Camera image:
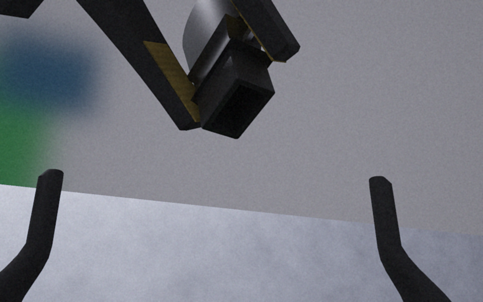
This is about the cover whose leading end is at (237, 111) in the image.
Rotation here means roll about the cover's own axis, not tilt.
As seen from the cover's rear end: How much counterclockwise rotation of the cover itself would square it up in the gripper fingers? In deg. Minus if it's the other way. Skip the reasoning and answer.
18
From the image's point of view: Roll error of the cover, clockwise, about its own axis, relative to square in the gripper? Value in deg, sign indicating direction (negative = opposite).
-18
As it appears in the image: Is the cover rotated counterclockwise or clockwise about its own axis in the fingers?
counterclockwise
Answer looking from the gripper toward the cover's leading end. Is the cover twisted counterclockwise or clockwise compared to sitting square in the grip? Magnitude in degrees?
18 degrees clockwise
